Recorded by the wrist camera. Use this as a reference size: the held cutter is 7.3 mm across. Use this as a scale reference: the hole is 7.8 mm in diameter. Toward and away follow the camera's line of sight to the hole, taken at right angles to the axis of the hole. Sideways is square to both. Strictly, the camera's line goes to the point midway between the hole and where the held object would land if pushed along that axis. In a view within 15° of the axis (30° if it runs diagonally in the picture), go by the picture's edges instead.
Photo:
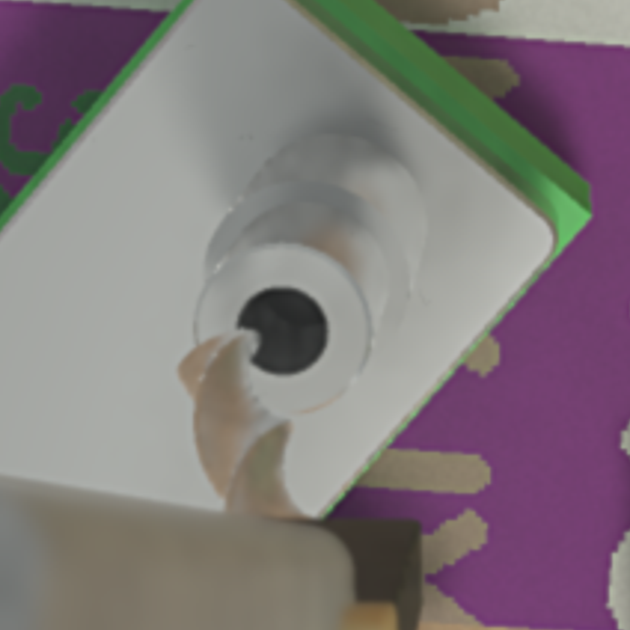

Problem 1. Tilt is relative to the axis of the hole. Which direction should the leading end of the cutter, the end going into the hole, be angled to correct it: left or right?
right
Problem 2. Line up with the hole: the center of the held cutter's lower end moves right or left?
Right
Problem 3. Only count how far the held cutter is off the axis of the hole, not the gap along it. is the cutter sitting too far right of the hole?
no
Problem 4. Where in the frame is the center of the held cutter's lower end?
[219, 355]
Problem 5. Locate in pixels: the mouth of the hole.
[282, 331]
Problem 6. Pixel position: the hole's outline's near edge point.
[303, 291]
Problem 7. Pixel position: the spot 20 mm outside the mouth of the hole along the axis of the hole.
[249, 399]
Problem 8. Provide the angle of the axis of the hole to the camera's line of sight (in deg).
16°
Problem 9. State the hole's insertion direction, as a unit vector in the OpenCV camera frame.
[-0.02, -0.21, 0.98]
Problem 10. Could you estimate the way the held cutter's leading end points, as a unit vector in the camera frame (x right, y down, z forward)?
[-0.27, -0.31, 0.91]
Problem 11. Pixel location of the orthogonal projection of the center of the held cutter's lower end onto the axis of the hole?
[269, 358]
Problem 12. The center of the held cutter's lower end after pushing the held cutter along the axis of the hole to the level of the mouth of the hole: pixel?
[234, 328]
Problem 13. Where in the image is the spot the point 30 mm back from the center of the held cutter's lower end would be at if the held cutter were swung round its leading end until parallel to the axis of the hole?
[150, 474]
